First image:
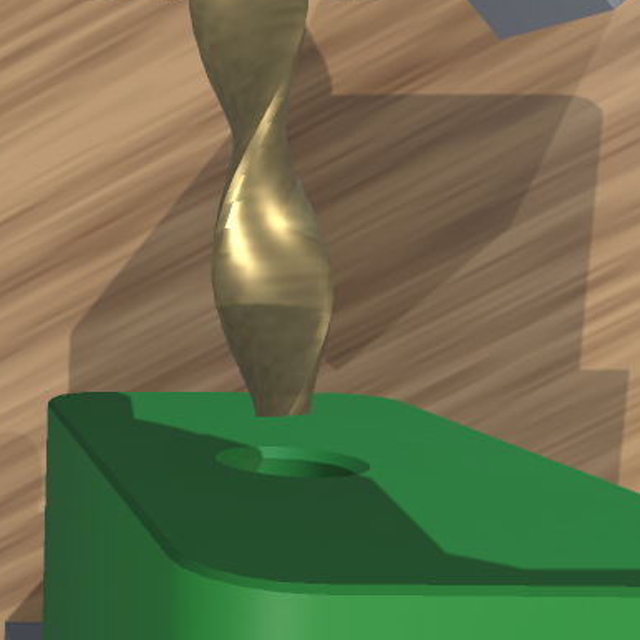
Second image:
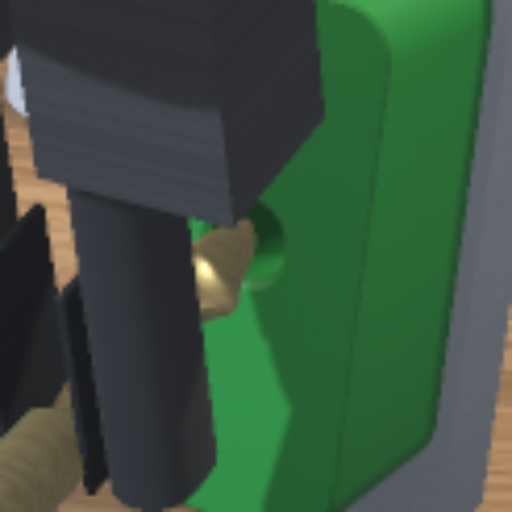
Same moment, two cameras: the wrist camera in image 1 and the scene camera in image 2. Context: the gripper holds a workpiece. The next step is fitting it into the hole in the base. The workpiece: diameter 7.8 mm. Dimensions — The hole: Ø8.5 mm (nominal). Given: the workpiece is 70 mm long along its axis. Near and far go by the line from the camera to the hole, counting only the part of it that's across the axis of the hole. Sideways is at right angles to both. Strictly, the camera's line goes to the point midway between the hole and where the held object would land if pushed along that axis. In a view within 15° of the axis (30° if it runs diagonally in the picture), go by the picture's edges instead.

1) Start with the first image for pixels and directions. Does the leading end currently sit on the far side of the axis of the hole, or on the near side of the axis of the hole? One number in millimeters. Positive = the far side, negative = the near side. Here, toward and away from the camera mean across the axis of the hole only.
-0.6

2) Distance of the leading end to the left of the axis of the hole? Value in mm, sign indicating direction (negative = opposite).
0.7

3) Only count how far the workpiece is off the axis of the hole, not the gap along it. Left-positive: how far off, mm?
0.7 mm

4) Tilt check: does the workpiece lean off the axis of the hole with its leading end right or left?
Right

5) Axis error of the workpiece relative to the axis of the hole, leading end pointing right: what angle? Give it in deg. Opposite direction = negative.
8

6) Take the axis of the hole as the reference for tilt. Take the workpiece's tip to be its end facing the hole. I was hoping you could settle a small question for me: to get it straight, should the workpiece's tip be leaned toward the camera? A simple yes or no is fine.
No

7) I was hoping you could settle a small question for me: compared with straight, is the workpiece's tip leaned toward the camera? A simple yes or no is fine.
Yes
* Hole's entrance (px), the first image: (291, 461)
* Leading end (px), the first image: (282, 415)
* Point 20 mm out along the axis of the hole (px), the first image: (308, 164)
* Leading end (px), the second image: (237, 250)
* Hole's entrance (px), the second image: (245, 242)
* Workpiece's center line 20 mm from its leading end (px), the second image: (149, 344)
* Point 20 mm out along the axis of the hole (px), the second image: (146, 297)
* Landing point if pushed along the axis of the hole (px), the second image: (252, 241)
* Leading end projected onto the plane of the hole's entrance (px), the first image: (280, 462)
